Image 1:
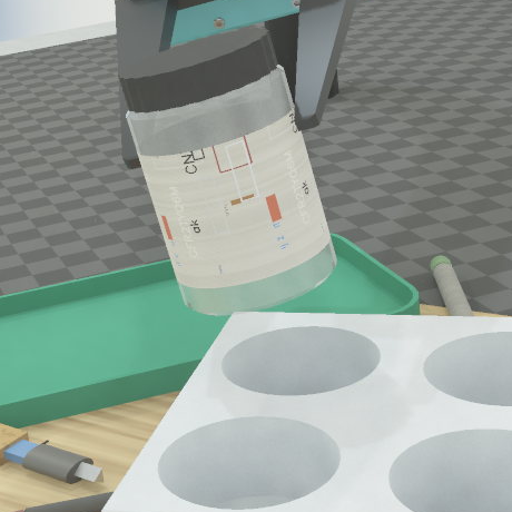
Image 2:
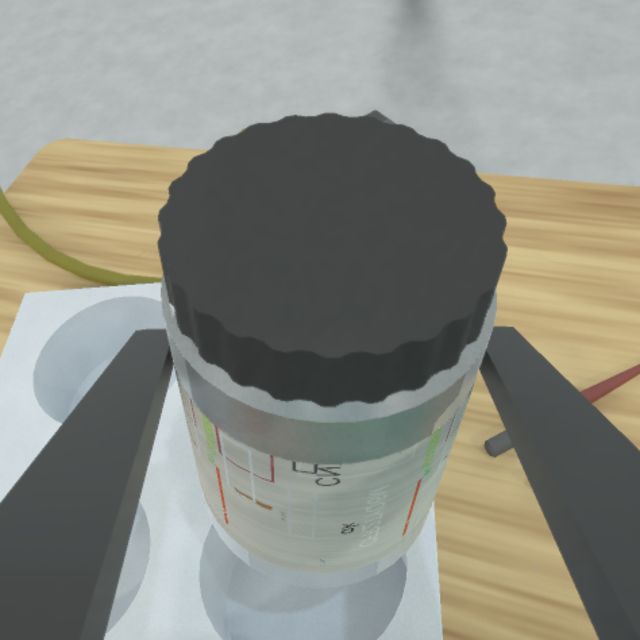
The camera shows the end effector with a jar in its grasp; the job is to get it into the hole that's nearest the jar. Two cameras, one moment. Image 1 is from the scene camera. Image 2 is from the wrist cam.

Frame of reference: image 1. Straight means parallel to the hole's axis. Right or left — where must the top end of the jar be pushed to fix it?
It must be pushed to the right.
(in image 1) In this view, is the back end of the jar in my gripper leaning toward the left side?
Yes
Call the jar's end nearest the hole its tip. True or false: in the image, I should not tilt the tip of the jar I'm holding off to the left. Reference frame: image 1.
False
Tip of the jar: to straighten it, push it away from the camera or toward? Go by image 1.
Away
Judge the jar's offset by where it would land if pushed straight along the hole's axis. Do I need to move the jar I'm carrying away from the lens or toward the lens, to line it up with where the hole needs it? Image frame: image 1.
I need to move it away from the lens.
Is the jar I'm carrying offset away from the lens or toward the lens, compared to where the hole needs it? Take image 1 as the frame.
It's offset toward the lens.
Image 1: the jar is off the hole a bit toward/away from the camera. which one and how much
toward, 5.9 mm
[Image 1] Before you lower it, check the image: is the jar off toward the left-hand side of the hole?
Yes
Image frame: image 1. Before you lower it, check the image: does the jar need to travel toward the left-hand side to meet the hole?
No
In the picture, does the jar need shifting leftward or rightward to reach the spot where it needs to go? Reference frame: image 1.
It needs shifting rightward.
